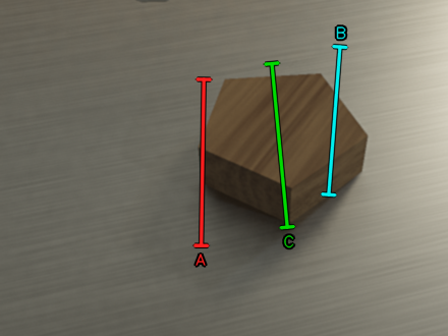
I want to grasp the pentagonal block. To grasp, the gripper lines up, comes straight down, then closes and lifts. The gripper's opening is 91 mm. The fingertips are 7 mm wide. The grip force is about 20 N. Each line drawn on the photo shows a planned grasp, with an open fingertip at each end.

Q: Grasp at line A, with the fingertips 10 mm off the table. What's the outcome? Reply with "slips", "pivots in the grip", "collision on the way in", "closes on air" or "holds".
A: slips
